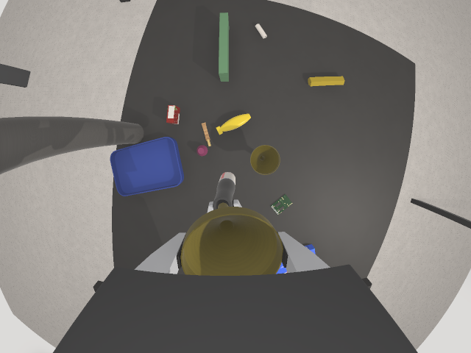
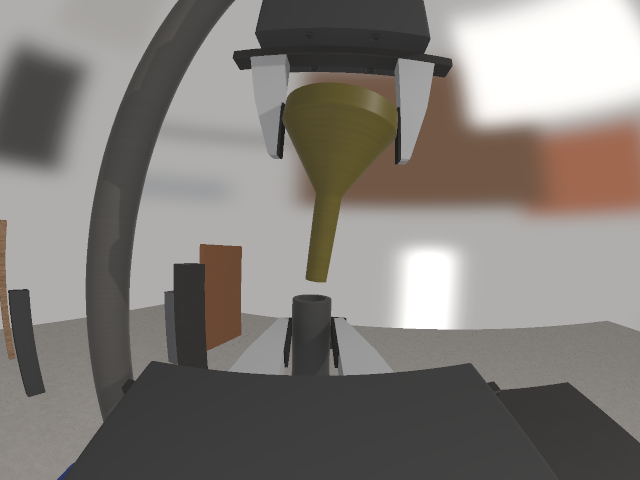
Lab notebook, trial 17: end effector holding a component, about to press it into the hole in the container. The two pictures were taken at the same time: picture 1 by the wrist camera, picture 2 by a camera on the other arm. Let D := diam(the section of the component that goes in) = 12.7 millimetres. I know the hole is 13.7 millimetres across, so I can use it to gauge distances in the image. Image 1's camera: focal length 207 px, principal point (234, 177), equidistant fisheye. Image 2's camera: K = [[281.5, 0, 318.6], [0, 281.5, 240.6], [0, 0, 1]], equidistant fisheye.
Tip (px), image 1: (223, 207)
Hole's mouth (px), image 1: (222, 206)
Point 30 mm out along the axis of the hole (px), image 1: (219, 218)
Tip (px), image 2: (315, 280)
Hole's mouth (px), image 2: (311, 298)
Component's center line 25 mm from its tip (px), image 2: (323, 228)
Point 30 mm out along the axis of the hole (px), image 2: (313, 235)
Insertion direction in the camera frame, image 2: [-0.02, 1.00, 0.01]
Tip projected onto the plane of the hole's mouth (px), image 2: (315, 297)
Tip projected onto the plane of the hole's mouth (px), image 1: (223, 204)
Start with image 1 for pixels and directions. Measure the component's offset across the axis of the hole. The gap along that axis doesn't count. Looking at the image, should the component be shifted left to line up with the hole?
Yes
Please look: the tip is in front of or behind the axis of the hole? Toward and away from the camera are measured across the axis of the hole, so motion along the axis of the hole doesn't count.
In front
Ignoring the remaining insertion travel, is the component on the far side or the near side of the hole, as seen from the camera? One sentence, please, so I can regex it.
It is on the near side.
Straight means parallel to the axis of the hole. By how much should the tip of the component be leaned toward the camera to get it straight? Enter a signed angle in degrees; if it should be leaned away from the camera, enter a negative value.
2°
